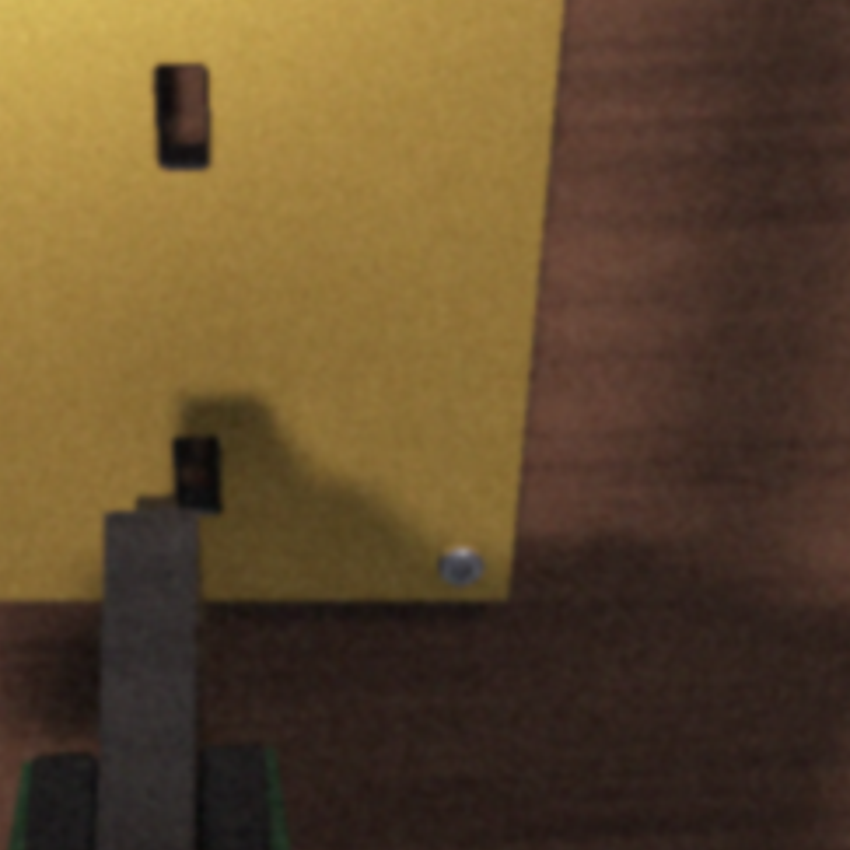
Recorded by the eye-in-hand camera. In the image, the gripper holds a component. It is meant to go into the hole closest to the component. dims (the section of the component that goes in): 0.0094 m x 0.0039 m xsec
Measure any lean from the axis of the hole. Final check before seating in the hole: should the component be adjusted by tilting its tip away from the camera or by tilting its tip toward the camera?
It should be adjusted by tilting its tip 18° away from the camera.

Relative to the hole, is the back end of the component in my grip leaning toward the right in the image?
Yes

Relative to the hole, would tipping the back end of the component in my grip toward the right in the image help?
No

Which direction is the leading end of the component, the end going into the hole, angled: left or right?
left

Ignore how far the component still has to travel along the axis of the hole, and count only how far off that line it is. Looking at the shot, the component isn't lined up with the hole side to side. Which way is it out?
Left

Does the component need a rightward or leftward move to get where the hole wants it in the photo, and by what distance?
Rightward, 3.4 mm

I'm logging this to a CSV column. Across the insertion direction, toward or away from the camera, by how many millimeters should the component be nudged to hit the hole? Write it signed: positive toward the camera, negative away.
-3.3

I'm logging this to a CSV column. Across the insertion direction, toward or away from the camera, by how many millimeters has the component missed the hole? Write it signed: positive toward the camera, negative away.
3.3
